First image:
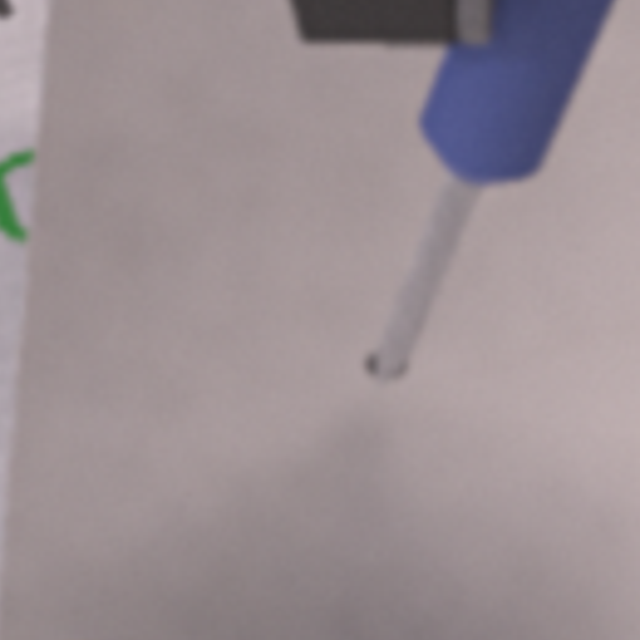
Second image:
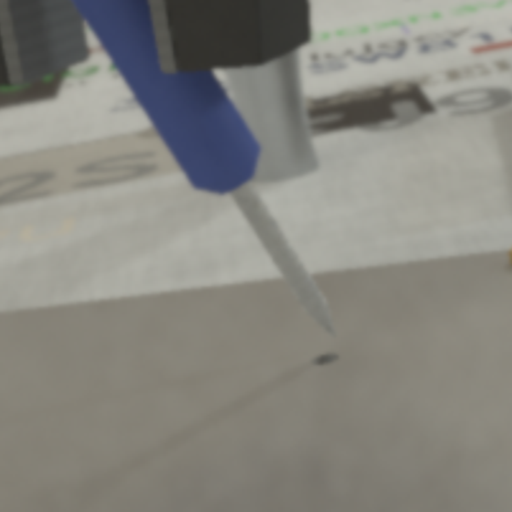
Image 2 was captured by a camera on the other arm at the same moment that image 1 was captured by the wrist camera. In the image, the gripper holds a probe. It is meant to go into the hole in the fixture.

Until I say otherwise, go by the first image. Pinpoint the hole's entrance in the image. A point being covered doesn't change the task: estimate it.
(386, 364)
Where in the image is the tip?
(378, 387)
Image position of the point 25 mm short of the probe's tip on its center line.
(503, 88)
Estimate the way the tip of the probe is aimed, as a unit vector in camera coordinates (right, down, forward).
[-0.36, 0.69, 0.62]
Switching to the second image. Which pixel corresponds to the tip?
(335, 336)
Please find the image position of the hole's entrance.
(325, 359)
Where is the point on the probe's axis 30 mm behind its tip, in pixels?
(180, 94)
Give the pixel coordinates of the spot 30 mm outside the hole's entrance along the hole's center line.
(268, 78)
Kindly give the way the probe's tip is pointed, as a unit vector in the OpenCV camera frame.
[0.49, 0.83, 0.27]
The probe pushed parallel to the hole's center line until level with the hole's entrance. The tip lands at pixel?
(337, 346)
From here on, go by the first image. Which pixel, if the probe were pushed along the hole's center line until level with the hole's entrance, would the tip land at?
(379, 399)
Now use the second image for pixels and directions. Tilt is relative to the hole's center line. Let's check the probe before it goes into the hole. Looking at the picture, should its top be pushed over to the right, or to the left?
Right
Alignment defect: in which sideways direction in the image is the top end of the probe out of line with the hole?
Left
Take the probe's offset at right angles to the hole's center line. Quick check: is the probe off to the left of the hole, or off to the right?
It's off to the right.
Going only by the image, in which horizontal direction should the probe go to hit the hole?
Leftward
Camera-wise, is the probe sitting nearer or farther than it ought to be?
farther
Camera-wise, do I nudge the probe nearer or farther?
nearer
